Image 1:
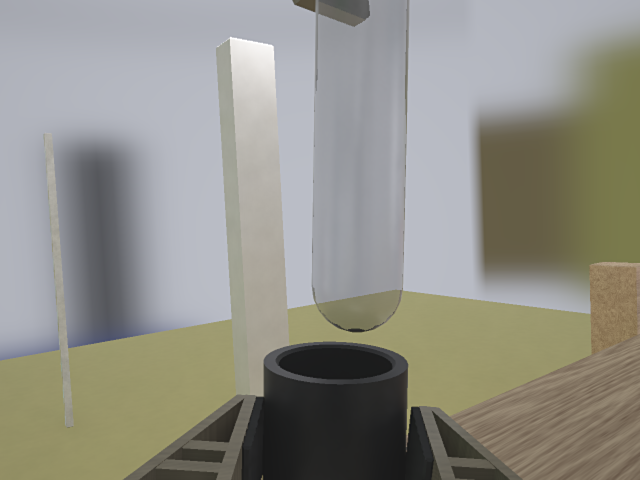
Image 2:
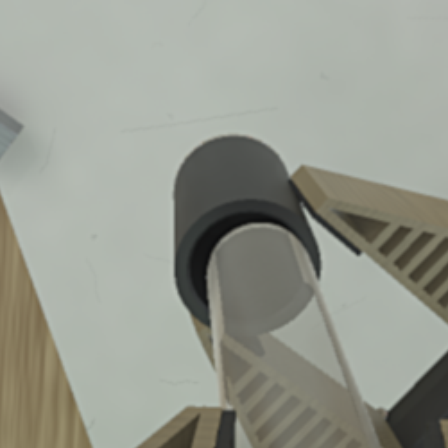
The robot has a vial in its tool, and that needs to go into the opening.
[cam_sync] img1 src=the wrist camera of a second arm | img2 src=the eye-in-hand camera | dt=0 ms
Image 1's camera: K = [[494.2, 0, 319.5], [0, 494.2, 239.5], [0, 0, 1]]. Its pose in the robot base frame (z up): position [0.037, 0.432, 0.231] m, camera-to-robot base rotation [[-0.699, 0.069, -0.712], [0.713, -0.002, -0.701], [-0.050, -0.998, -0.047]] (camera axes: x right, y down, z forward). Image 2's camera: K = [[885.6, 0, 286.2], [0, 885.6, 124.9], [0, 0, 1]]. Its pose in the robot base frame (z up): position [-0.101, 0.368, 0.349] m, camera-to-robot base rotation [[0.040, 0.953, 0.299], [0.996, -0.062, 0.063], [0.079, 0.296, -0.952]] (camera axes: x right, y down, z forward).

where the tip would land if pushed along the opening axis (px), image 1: (355, 356)
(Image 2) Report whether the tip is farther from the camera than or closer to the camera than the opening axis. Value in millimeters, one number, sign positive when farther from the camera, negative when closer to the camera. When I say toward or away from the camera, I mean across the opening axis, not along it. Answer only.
-4
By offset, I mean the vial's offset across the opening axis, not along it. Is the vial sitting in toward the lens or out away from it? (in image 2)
in
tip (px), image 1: (356, 330)
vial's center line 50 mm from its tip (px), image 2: (292, 419)
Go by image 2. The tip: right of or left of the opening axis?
right
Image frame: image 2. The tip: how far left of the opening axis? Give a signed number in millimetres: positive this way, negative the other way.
-2
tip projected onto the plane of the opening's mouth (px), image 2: (252, 245)
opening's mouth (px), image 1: (335, 359)
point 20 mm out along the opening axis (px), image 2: (258, 320)
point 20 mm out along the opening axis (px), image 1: (337, 253)
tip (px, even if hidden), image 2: (255, 256)
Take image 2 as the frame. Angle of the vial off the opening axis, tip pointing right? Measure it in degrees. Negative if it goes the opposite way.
0
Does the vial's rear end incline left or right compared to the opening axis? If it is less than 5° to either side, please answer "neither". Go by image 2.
neither
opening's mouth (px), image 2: (248, 269)
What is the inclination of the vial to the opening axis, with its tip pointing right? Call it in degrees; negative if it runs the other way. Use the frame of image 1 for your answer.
0
